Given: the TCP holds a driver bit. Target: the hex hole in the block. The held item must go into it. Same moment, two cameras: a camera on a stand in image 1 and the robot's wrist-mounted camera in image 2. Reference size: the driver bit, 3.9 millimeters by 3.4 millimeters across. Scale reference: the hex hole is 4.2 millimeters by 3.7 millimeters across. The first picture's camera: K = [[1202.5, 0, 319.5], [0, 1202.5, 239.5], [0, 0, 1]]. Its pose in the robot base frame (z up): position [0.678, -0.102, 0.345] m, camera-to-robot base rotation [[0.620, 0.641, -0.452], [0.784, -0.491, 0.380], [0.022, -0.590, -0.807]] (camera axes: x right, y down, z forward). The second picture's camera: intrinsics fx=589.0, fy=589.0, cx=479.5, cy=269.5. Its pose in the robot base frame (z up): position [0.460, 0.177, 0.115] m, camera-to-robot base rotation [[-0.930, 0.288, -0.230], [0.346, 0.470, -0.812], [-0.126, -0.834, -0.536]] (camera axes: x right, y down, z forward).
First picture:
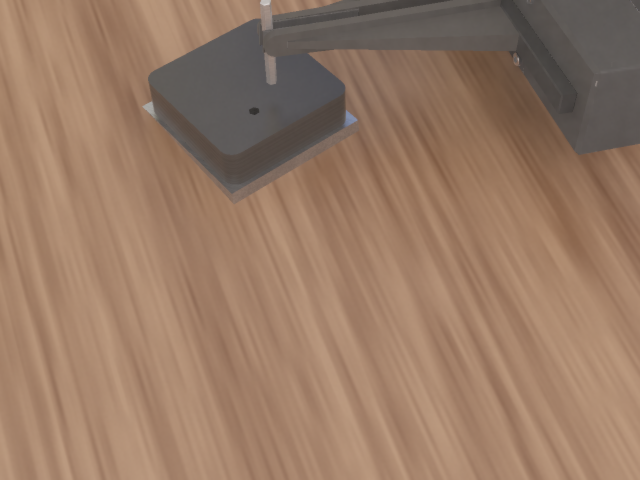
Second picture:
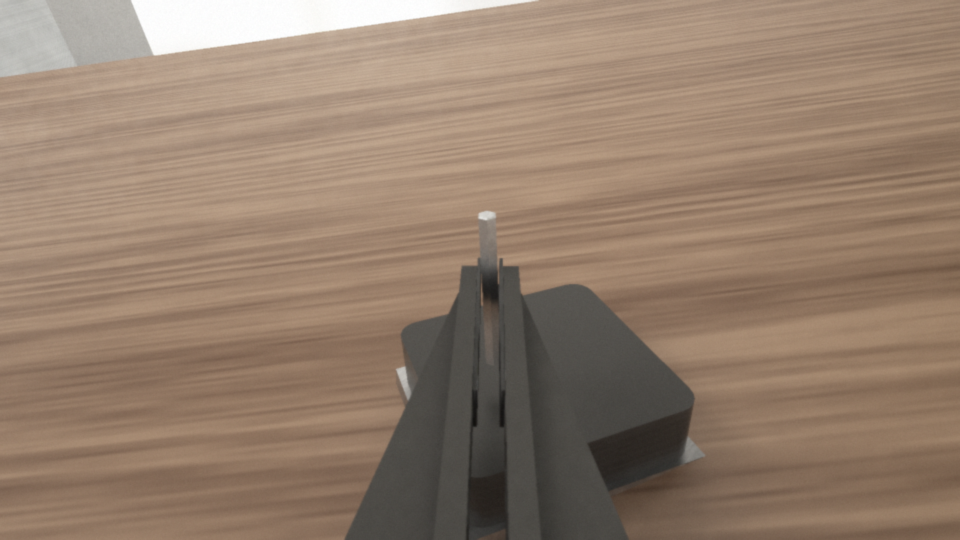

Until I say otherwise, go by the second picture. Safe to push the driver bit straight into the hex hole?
No. Roll the driver bit 20 deg anticlockwise, as seen from its back end. Shift the driver bit 5.2 mm to the left and 9.0 mm away from the viewer. Then slide it straight in.
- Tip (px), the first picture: (271, 81)
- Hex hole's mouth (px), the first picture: (254, 111)
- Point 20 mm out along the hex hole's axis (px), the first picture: (250, 69)
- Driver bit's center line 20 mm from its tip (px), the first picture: (268, 39)
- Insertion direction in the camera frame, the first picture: [0.03, 0.64, 0.77]
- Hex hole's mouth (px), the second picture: (471, 360)
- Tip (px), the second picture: (493, 360)
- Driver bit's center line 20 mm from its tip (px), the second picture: (490, 286)
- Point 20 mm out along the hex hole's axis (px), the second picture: (466, 292)
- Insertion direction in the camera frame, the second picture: [0.05, 0.86, 0.52]
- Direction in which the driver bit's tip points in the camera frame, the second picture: [0.05, 0.86, 0.52]
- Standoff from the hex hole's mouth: 6.9 mm
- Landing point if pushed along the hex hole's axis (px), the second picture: (494, 383)
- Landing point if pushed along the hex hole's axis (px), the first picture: (273, 95)

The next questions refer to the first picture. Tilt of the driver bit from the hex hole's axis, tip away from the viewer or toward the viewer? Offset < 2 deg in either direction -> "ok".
ok

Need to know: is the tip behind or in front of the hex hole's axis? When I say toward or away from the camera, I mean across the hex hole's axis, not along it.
Behind
